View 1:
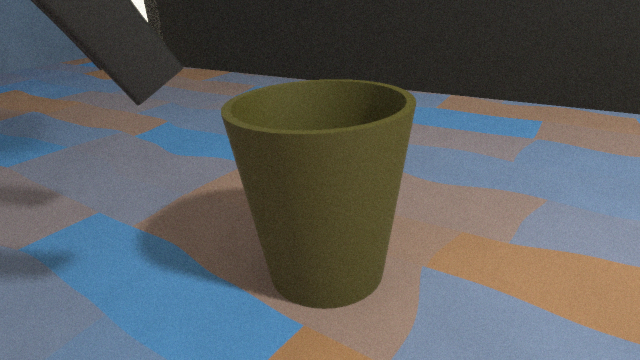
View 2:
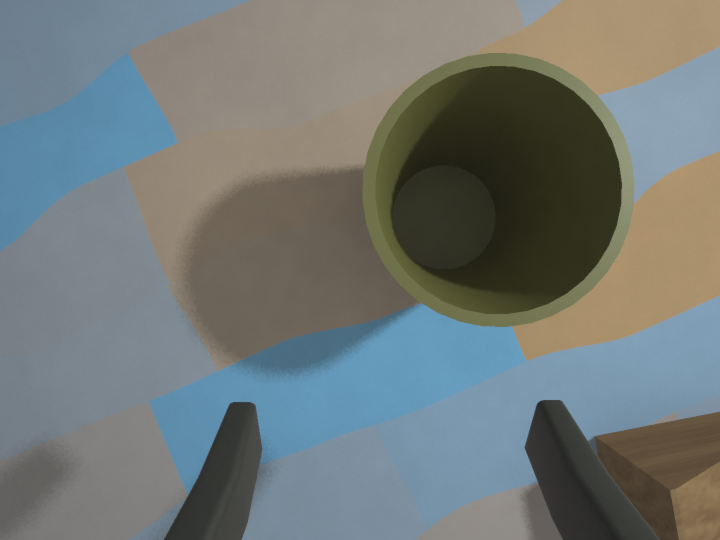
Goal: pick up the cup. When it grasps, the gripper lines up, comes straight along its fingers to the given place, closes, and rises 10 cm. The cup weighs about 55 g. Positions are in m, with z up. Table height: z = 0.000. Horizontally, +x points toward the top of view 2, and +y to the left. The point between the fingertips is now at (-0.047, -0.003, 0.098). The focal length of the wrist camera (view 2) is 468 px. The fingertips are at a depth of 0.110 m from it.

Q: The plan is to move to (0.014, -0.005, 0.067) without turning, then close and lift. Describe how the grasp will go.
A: It's held firmly, and lifts cleanly.

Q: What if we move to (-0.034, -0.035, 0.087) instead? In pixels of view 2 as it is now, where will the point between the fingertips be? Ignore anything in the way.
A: (515, 360)

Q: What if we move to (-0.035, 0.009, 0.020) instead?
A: (347, 328)

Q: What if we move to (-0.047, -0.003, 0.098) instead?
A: (395, 427)

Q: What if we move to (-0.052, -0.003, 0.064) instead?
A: (385, 404)
